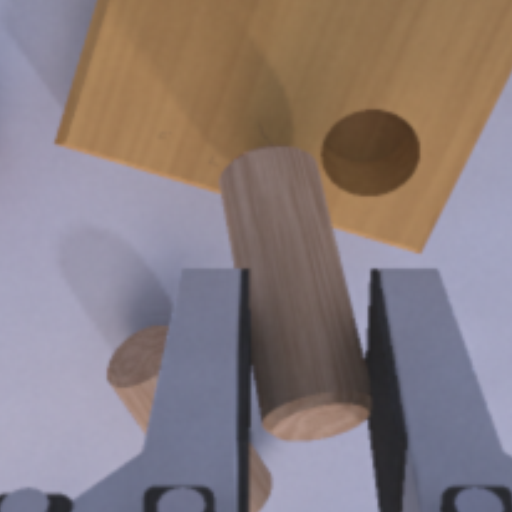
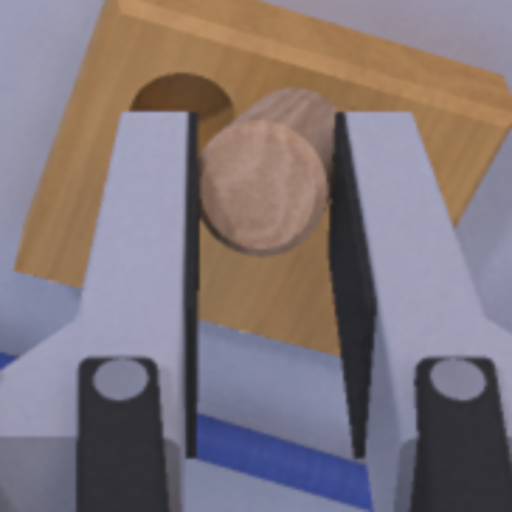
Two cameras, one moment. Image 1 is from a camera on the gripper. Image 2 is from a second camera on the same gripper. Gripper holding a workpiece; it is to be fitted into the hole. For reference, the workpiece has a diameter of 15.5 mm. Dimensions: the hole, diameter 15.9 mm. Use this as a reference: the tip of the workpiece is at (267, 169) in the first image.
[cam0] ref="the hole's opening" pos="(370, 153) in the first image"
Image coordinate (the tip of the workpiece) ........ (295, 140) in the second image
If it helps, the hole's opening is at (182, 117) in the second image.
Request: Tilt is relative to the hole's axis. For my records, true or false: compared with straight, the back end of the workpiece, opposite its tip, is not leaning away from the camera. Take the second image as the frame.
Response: True
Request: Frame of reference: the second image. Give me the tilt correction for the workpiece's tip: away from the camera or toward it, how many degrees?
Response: Toward the camera, 28°
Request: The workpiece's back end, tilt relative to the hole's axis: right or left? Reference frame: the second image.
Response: Left
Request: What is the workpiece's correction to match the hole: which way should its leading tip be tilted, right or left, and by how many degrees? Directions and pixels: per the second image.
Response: Left, 9 degrees
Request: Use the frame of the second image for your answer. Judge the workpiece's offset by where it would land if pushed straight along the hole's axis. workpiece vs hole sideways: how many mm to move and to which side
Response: 16.5 mm, left
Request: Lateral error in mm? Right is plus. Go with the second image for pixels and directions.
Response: 16.5 mm
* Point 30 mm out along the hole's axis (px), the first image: (391, 261)
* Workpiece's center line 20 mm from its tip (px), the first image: (291, 284)
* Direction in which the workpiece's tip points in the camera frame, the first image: [-0.17, -0.80, 0.58]
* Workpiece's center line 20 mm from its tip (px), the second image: (279, 161)
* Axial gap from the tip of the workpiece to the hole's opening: 5.4 mm
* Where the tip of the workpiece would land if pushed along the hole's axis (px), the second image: (293, 118)
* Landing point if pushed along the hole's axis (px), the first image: (266, 152)
